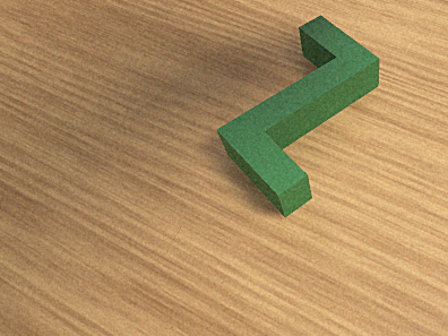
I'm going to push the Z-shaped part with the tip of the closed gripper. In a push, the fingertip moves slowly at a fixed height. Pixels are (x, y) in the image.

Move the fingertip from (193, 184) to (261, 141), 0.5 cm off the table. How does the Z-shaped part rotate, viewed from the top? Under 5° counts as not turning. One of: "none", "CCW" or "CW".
none
